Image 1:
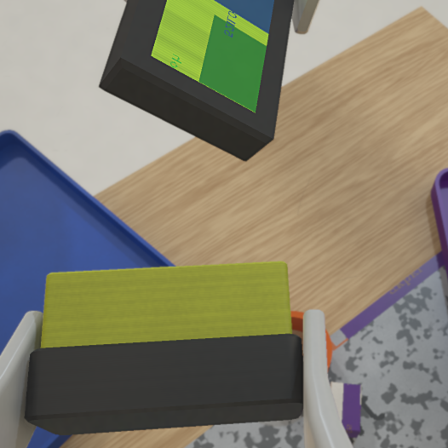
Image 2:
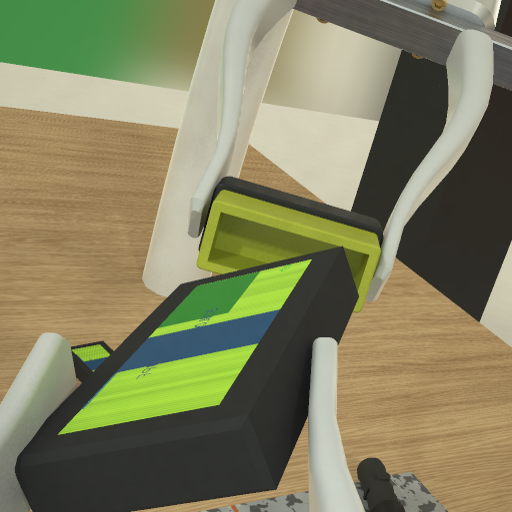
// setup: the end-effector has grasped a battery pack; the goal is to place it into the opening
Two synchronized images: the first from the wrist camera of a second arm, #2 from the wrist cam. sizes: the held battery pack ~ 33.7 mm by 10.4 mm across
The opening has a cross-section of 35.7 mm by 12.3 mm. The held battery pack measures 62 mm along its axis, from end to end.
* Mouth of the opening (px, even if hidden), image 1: (173, 282)
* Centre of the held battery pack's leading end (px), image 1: (187, 118)
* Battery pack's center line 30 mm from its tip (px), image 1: (212, 12)
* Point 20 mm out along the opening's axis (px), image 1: (174, 183)
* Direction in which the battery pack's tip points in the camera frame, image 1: [-0.09, 0.84, -0.53]
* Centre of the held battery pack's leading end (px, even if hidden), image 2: (269, 288)
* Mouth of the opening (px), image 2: (288, 258)
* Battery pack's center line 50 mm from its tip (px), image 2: (170, 427)
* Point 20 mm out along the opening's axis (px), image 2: (284, 284)
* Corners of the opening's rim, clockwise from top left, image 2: (220, 212), (369, 254), (354, 302), (207, 261)
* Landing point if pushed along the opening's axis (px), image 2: (279, 244)
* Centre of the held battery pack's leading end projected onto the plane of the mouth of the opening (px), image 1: (188, 276)

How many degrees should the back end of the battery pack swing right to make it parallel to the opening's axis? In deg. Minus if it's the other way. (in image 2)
10.5

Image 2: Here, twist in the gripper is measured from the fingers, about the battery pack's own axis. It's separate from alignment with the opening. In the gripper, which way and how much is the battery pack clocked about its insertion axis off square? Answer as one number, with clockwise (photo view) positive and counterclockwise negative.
-18.2°

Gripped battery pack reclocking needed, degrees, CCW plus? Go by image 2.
-18.2°

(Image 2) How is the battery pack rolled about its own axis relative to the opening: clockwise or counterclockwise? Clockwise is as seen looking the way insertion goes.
Counterclockwise

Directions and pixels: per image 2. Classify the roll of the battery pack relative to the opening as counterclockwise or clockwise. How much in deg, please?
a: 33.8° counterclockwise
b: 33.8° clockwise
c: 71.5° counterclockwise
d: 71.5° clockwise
a

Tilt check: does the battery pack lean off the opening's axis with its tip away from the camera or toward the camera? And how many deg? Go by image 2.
Toward, 6.8°

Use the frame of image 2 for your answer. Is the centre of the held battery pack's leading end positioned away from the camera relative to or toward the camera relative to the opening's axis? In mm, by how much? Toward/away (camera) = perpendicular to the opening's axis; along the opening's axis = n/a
Toward, 2.9 mm

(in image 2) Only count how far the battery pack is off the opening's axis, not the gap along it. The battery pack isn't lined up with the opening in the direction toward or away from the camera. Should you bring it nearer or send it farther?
Farther
